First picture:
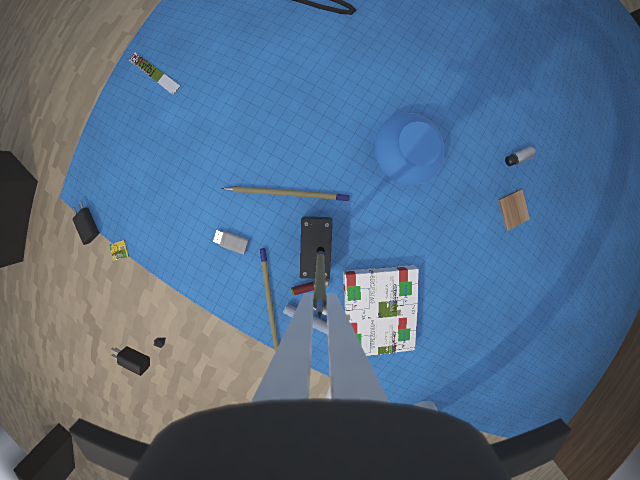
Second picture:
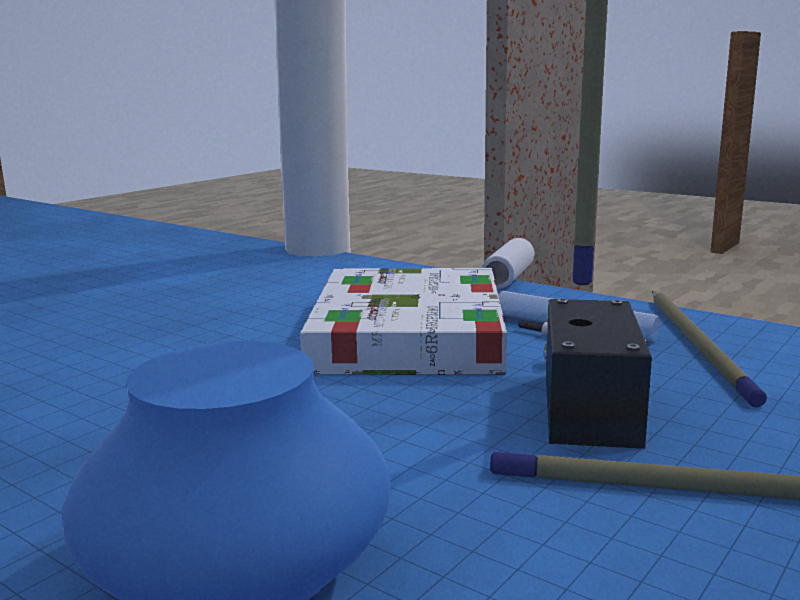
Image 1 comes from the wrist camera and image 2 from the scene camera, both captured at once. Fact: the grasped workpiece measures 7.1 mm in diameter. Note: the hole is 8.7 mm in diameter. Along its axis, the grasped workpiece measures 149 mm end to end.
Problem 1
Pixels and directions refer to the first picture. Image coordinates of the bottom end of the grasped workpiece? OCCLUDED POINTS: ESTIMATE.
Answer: (320, 254)

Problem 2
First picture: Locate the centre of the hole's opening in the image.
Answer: (320, 250)

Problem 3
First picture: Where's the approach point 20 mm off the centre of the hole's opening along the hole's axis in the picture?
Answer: (320, 254)

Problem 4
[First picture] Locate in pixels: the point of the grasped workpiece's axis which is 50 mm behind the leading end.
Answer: (320, 266)

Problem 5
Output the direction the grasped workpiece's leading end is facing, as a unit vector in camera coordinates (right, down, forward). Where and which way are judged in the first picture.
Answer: [0.01, -0.15, 0.99]

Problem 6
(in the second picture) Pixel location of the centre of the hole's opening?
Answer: (580, 322)

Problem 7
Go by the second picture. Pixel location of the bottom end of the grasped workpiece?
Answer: (582, 283)

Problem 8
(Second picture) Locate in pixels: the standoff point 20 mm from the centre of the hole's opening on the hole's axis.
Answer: (582, 270)

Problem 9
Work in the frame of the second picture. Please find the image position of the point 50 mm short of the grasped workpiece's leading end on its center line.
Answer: (589, 145)

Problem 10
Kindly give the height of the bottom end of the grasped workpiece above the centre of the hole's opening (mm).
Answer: 14.9 mm

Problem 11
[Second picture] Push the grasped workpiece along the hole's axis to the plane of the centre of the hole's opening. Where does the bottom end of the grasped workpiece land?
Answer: (580, 322)

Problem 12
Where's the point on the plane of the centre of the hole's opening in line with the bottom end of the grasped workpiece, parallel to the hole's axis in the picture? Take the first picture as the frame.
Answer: (320, 251)

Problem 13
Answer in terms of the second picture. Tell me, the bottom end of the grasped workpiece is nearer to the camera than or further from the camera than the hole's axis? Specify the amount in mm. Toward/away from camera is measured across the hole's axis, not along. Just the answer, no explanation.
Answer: Further, 0.6 mm
